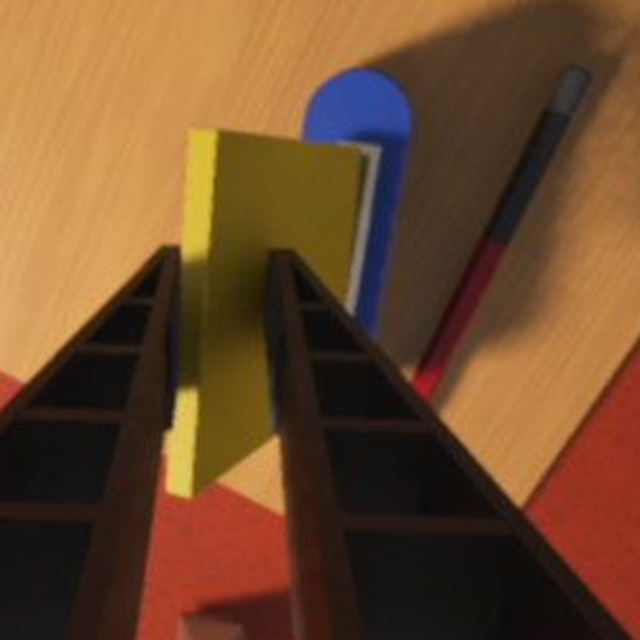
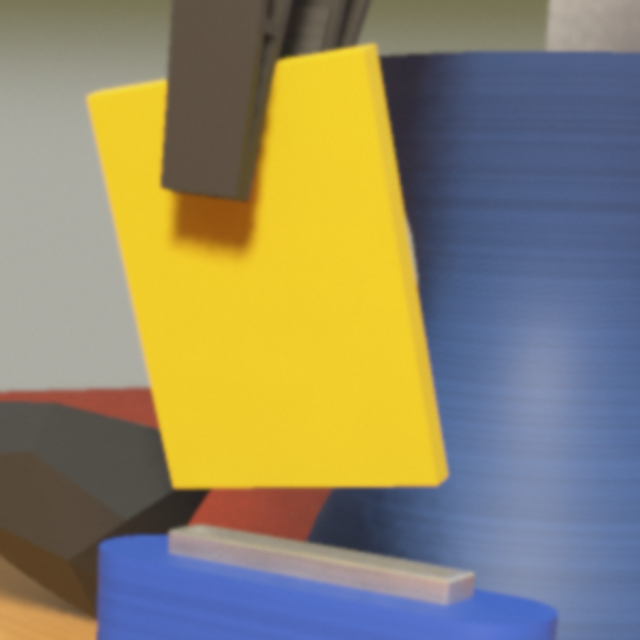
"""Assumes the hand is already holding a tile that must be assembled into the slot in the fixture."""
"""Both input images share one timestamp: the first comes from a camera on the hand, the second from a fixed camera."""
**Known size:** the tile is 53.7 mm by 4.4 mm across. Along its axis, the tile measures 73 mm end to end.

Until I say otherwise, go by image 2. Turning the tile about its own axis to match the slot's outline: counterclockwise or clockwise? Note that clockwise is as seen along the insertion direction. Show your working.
Across its leading end, its midline runs from (179, 484) to (443, 481)
Matched to the slot, that would run from (186, 480) to (437, 486)
So it's rolled about 4° counterclockwise
Answer: clockwise
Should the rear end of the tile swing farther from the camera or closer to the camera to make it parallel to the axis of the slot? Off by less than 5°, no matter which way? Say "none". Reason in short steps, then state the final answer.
If it were straight, the tile would be seen about 81° from end-on
It's seen about 72° from end-on
Its rear end leans 81 - 72 = 9° closer to the camera, so its leading end points farther from the camera
Answer: farther
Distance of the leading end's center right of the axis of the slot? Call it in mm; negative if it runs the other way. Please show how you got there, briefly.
Leading end at (305, 483), slot at (314, 550)
Gap along the axis ≈ 11.8 mm
Pushed straight in, it lands at (301, 547)
Its miss has a component of 13.3 px left
Scale that way ≈ 5.62 px/mm
Offset = 13.3 / 5.62 = 2.4 mm
Answer: -2.4
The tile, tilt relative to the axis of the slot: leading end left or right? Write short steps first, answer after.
Leading end at (305, 483)
30 mm back along its center line: (273, 321)
If it were straight, that would be at (314, 313)
The difference has a component of 40.0 px left
At about 5.78 px/mm, that's 40.0 / 5.78 = 6.9 mm
Its rear end leans asin(6.9 / 30) = 13° that way, so its leading end points right
Answer: right
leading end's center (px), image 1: (339, 271)
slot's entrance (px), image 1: (339, 270)
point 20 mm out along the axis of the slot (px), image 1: (335, 293)
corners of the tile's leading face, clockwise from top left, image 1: (342, 145), (361, 147), (336, 391), (318, 387)
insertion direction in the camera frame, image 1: [0.18, -0.29, 0.94]
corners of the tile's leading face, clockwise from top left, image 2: (173, 488), (185, 480), (448, 477), (437, 486)
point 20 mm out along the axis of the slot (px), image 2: (320, 439)
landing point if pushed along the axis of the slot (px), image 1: (342, 258)
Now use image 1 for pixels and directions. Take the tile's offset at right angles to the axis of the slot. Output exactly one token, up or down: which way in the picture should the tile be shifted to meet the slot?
down
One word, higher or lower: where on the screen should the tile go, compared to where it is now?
lower
